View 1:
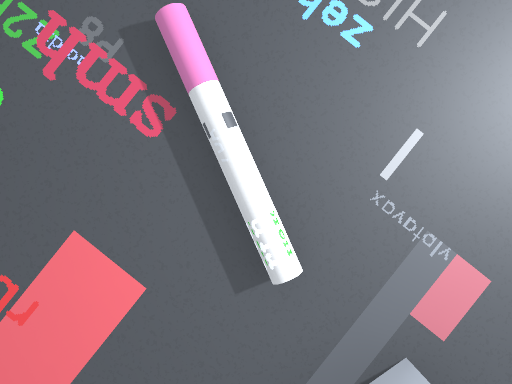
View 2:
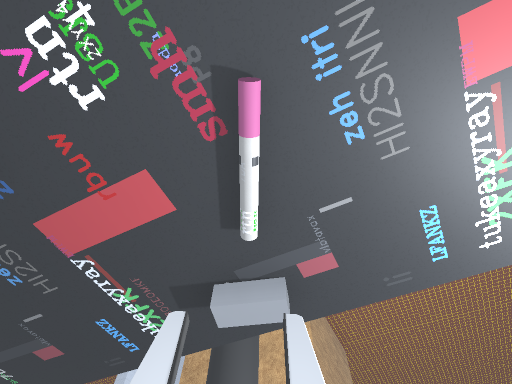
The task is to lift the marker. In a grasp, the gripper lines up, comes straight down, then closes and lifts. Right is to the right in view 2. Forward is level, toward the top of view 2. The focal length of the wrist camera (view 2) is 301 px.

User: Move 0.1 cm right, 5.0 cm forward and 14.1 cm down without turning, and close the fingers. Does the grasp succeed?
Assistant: Yes.

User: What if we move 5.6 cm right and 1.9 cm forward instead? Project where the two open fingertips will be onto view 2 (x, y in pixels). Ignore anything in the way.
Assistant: (326, 288) and (430, 290)

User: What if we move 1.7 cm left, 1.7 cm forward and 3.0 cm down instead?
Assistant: (161, 237) and (245, 239)
